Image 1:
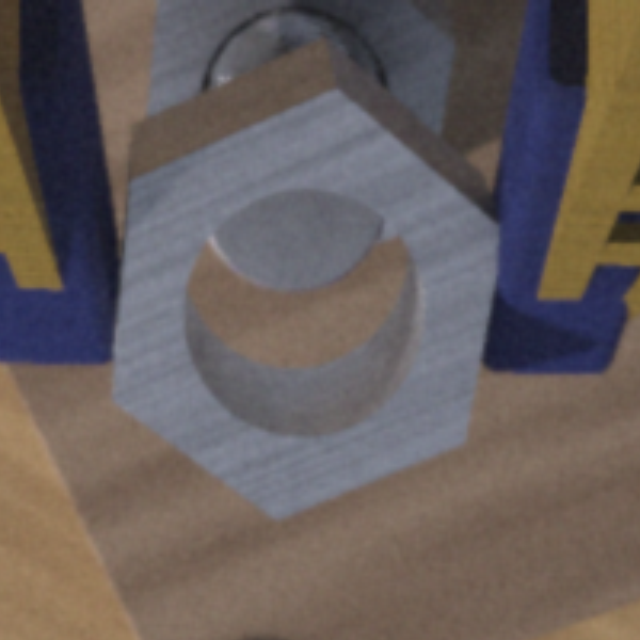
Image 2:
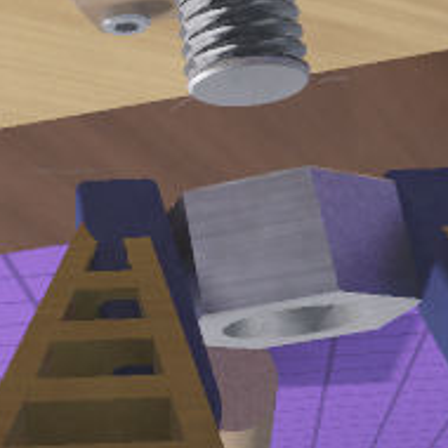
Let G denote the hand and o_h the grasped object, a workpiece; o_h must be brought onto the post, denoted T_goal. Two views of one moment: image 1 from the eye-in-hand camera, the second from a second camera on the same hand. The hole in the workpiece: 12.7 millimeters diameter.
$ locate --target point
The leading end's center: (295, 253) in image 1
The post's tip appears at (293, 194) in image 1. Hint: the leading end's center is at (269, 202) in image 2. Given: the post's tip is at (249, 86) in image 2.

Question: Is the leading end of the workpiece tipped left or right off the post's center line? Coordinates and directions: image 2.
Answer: Left
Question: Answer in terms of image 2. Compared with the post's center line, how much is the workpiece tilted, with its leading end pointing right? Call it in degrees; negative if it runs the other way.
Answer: -3.0
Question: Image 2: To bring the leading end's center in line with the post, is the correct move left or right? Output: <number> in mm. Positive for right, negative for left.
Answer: -0.2
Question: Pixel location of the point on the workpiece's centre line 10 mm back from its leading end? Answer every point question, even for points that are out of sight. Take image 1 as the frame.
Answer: (304, 316)
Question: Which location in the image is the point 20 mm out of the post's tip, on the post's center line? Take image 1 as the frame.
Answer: (290, 309)
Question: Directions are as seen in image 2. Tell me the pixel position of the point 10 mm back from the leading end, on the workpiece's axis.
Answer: (294, 319)
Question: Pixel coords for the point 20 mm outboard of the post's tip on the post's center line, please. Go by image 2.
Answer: (284, 308)
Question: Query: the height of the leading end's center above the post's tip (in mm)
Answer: 11.0
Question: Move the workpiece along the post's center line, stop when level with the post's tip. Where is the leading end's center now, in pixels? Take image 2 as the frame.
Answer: (251, 86)
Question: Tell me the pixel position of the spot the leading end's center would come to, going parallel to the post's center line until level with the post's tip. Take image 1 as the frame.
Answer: (296, 194)
